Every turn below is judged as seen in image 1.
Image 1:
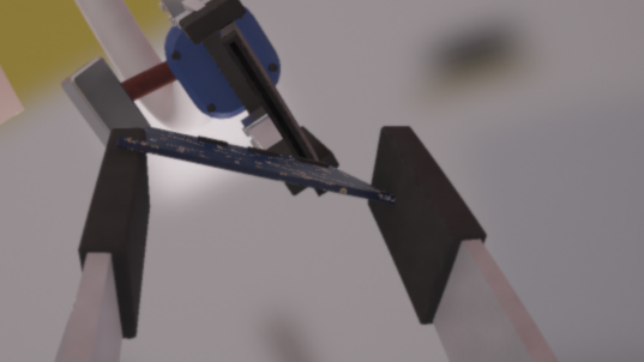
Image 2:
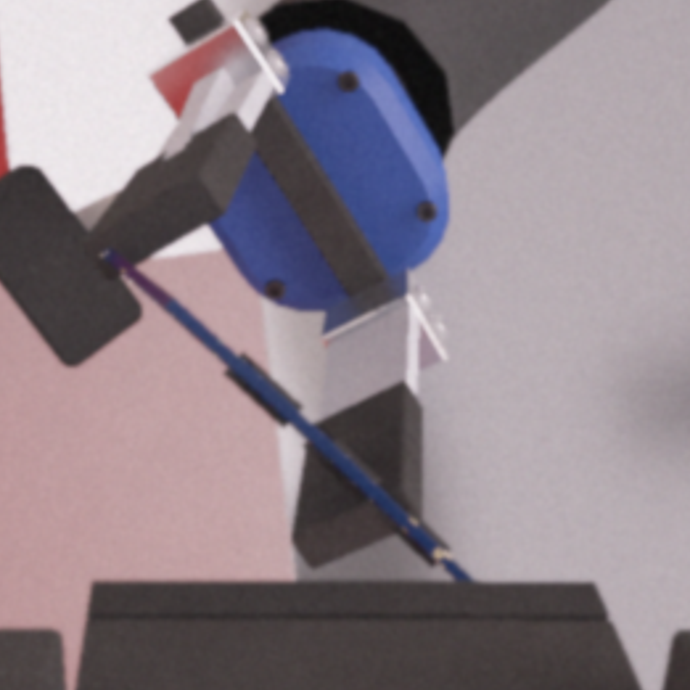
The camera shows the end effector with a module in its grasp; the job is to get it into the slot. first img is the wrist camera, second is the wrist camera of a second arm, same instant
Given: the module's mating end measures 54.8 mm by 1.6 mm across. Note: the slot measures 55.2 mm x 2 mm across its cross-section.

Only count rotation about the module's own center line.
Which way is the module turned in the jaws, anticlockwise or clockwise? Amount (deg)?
Clockwise, 13°
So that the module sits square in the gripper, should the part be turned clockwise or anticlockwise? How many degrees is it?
Anticlockwise, 13°
